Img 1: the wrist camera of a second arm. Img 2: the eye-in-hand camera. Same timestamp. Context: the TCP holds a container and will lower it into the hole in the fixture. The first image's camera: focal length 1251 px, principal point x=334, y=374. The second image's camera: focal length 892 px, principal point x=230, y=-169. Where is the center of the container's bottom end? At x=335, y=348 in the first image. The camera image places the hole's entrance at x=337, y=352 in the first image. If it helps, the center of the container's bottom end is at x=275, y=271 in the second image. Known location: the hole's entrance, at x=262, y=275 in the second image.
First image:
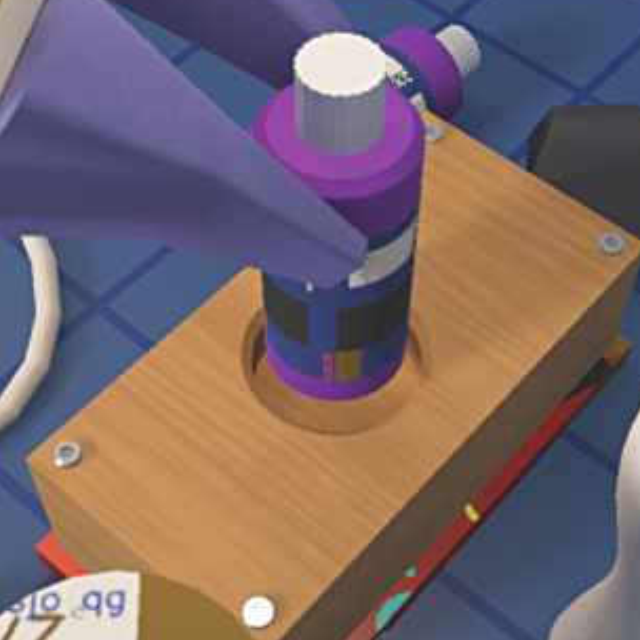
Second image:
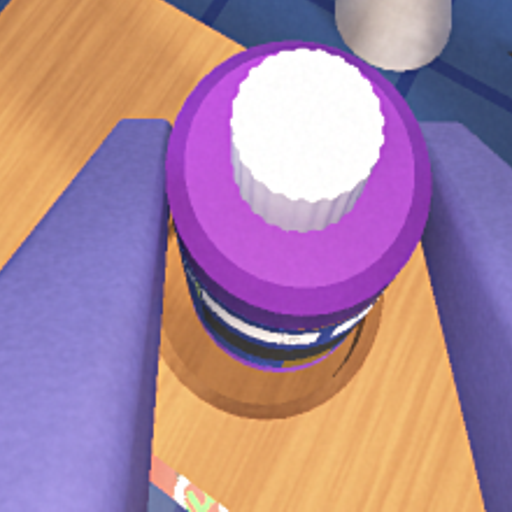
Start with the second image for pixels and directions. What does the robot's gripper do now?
It's lined up and straight, so guide it straight in.

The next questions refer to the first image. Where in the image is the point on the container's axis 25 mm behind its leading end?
x=337, y=265

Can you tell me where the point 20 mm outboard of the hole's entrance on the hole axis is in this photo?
x=339, y=290

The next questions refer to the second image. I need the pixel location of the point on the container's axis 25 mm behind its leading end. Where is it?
x=283, y=234

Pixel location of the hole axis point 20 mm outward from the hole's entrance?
x=269, y=247

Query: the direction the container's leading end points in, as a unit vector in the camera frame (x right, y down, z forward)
[0.00, 0.59, 0.81]

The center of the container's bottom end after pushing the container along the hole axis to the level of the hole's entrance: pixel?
x=274, y=276

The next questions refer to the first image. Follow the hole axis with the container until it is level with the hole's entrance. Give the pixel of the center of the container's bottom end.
x=335, y=360
